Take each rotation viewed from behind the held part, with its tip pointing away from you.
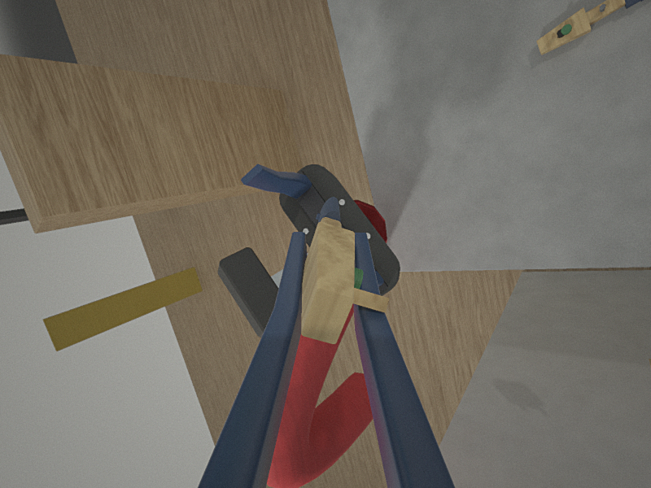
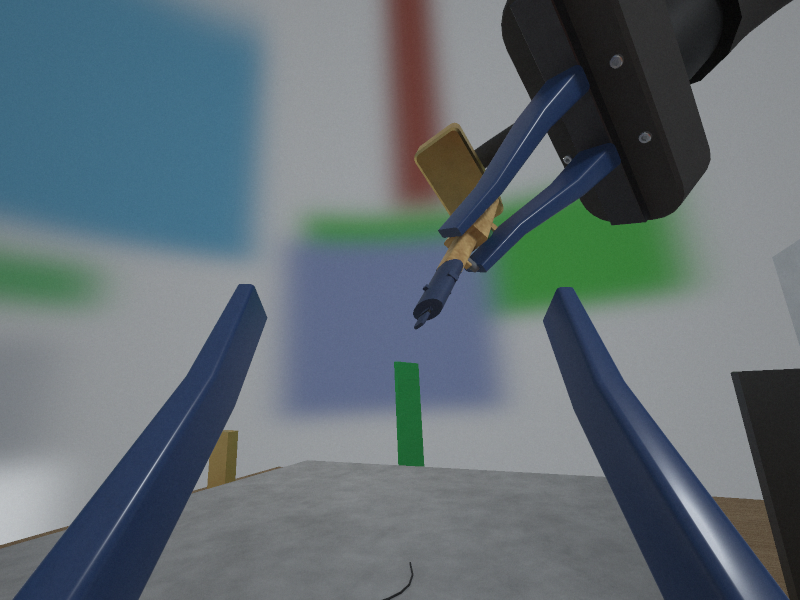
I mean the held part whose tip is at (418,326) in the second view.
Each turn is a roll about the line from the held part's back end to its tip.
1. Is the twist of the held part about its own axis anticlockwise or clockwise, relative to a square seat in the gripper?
Clockwise
